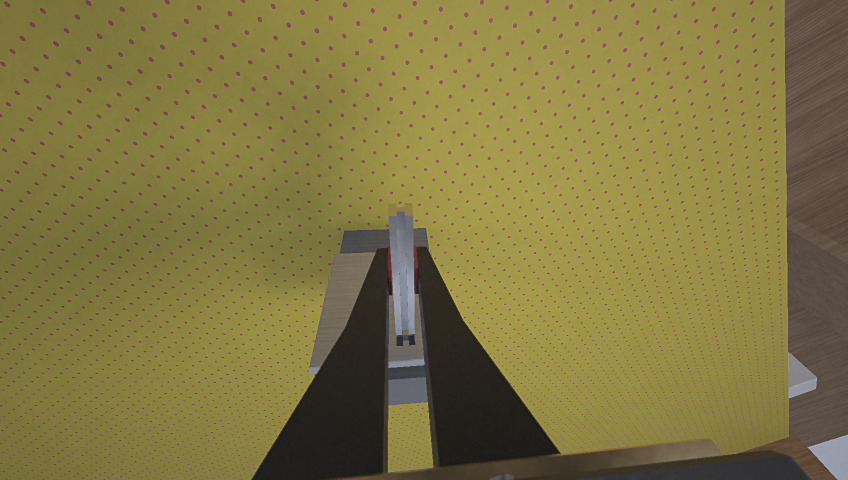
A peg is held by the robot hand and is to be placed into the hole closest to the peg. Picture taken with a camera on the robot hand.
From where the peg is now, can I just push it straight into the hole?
Yes. It's lined up and straight, so guide it straight in.
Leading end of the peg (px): [405, 327]
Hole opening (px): [405, 337]
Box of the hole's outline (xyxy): [396, 330, 415, 346]
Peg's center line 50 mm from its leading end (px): [401, 243]

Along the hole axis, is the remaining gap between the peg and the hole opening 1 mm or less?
No
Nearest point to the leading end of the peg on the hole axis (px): [405, 327]
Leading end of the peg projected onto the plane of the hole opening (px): [405, 337]
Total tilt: 0°
